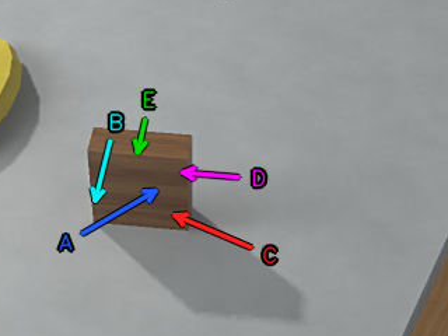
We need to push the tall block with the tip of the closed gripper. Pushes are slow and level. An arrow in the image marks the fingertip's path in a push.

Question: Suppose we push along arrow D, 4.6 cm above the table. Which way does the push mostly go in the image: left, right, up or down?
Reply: left

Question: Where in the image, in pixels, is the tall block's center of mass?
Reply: [141, 179]

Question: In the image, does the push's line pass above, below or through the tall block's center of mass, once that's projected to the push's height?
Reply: Through it

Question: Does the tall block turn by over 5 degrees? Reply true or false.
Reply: false
